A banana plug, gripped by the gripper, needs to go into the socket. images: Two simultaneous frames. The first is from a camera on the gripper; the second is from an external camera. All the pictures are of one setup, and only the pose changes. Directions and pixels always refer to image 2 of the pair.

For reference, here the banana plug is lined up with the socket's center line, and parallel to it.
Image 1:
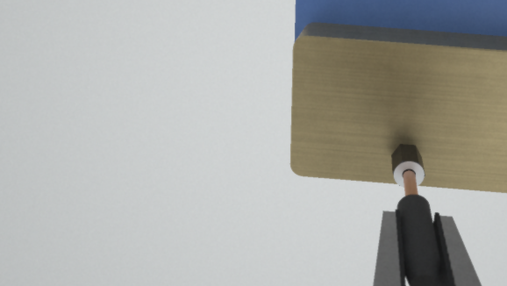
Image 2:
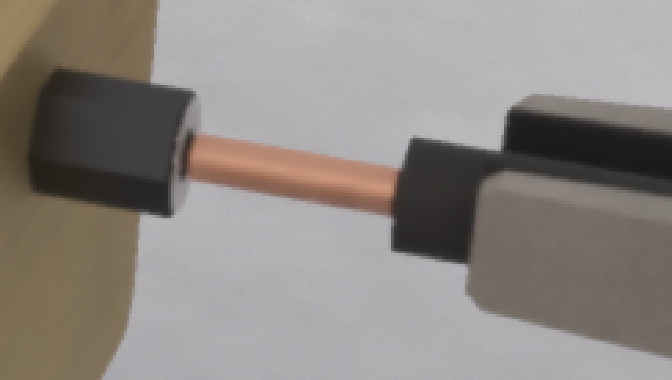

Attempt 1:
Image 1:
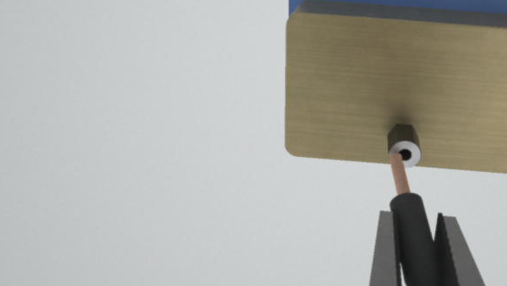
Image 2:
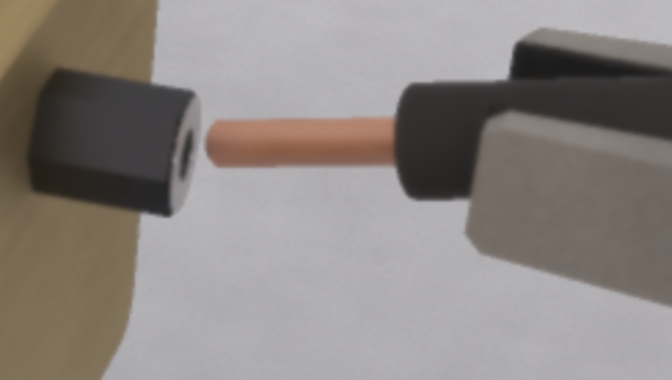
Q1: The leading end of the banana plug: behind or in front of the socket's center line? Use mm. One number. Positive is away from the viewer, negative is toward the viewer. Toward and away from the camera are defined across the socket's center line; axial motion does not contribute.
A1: 2.9

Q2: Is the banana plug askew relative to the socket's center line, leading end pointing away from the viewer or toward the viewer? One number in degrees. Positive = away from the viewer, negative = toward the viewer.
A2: 16
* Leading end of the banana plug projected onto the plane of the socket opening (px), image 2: (194, 140)
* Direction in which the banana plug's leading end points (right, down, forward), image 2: [-0.85, 0.00, 0.52]

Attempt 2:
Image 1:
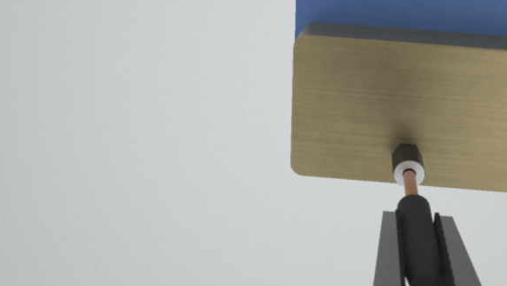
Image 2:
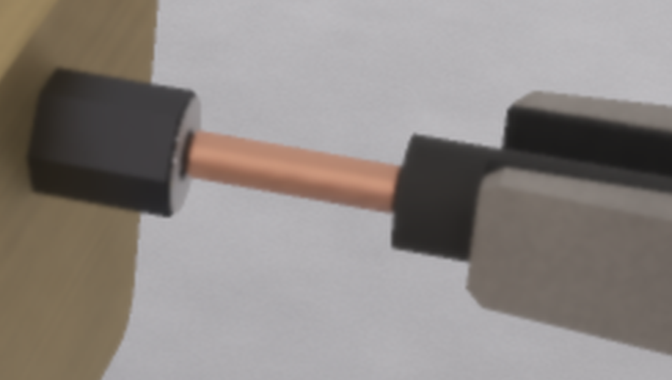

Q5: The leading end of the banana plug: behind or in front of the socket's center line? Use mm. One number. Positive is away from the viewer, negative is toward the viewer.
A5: -0.1

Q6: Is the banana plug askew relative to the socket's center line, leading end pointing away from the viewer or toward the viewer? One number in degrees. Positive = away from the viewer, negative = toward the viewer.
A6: 0
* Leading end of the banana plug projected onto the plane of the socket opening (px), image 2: (186, 152)
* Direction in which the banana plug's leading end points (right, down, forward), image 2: [-0.95, -0.18, 0.27]

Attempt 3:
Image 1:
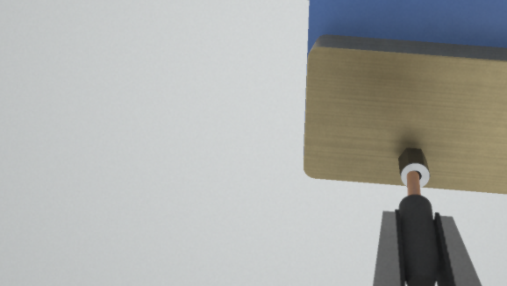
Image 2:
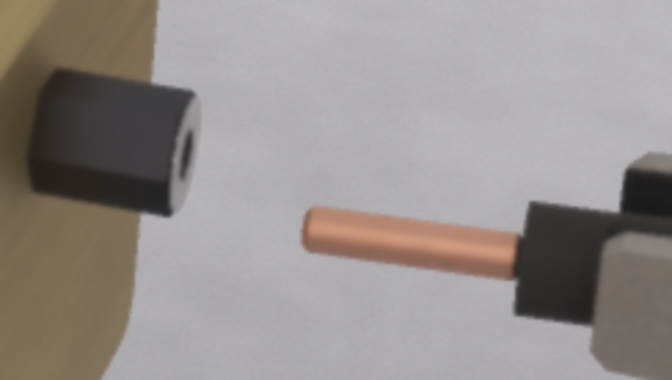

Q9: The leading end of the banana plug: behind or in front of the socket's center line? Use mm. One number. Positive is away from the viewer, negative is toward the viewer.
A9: 4.7

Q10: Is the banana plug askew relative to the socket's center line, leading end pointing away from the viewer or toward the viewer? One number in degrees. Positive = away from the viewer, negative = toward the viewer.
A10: -1
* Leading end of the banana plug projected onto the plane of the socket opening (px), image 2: (186, 206)
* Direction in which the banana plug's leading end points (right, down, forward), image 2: [-0.96, -0.13, 0.26]

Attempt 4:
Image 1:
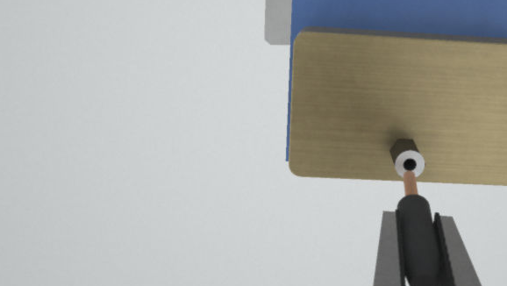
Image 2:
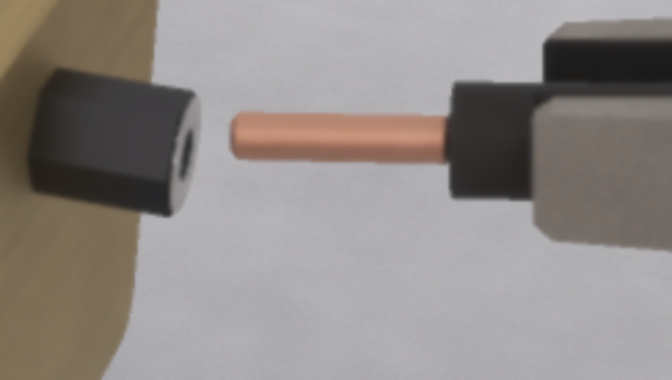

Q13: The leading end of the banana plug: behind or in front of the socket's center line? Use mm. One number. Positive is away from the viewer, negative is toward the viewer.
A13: -0.4

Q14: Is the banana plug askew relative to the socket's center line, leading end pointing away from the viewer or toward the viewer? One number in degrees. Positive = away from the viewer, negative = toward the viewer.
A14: -1
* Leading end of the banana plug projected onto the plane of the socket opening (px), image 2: (189, 128)
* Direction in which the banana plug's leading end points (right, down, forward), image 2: [-0.96, -0.02, 0.27]

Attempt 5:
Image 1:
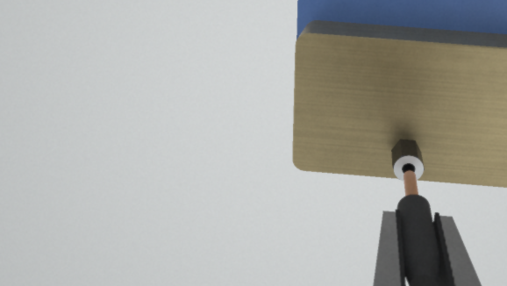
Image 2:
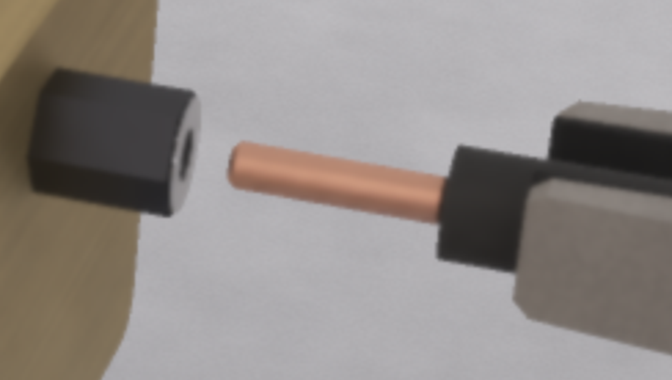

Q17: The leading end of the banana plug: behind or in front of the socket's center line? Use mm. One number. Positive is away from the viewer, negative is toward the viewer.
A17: 0.0

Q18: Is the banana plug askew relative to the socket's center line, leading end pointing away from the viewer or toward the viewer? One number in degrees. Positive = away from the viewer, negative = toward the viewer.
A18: 0
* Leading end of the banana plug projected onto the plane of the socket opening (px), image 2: (185, 155)
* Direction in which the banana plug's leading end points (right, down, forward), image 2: [-0.95, -0.18, 0.27]
